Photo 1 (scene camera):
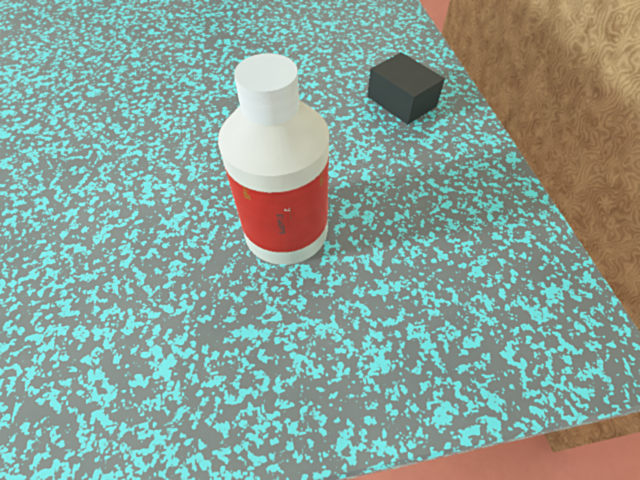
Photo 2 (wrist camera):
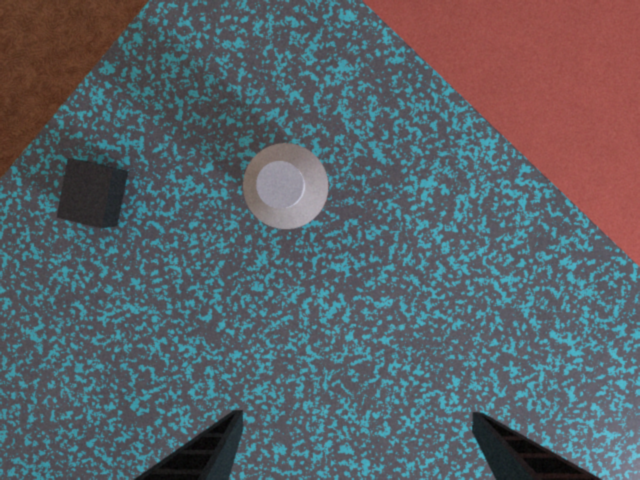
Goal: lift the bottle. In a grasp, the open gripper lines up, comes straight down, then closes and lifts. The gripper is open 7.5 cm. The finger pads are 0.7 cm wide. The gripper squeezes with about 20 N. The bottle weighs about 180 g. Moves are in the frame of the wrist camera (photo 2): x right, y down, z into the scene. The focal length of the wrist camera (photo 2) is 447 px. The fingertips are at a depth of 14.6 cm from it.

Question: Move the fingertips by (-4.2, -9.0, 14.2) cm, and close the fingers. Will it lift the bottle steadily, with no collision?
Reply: Yes

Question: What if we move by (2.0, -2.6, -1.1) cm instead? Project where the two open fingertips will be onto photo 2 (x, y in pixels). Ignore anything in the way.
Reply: (302, 348) and (551, 350)

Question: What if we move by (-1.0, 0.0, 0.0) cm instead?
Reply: (213, 419) and (442, 422)
